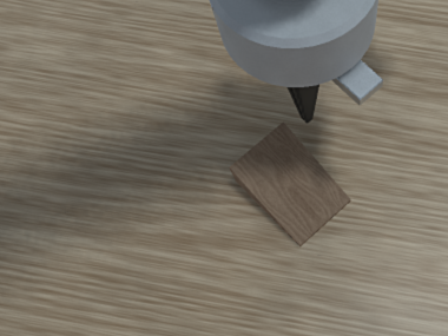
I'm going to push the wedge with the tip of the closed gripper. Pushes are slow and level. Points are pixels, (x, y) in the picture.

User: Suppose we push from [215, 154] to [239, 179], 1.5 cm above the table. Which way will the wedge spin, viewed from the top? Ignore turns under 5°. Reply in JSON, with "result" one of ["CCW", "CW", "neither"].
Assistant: {"result": "CCW"}
